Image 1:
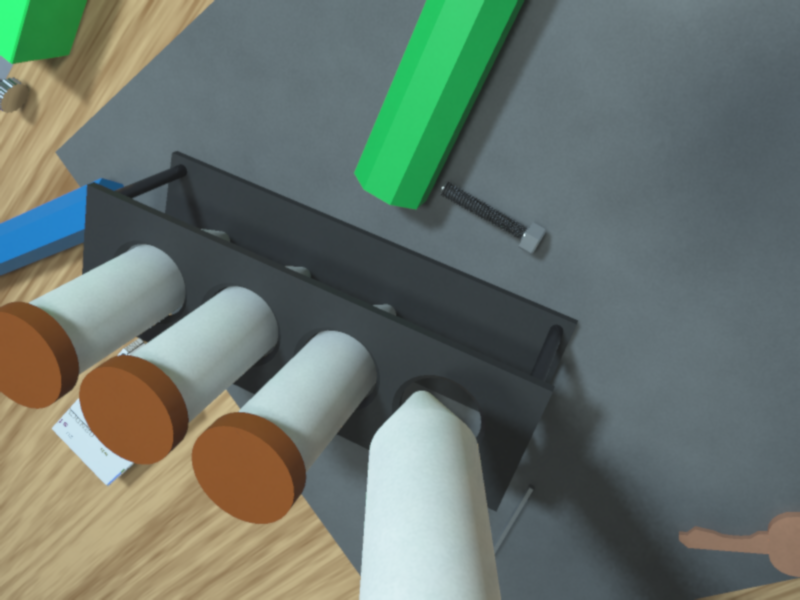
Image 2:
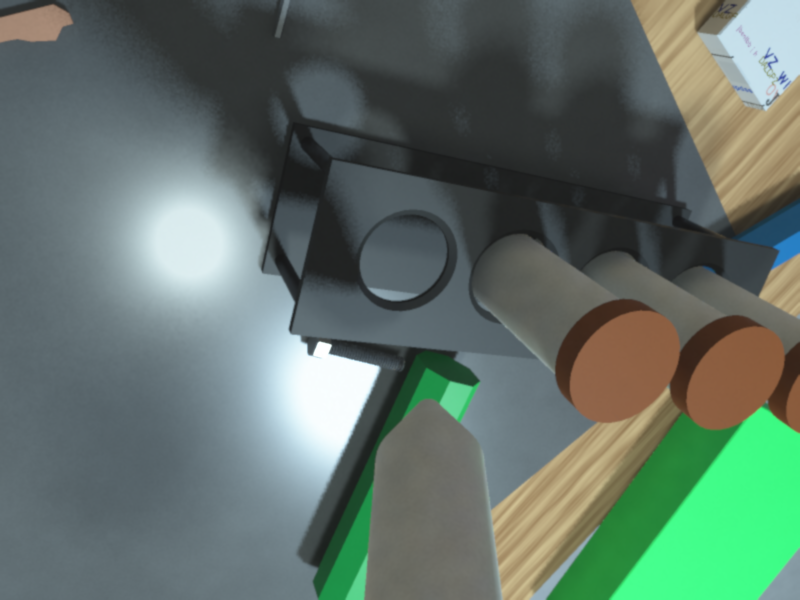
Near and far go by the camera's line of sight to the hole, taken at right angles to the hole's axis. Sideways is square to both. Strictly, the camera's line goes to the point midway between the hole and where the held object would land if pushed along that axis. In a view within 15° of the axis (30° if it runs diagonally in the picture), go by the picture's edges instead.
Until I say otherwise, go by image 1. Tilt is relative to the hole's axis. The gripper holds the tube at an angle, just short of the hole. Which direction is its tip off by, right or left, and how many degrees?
Left, 18 degrees
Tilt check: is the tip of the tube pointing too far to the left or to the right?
left
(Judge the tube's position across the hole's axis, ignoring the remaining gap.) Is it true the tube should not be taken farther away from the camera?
No
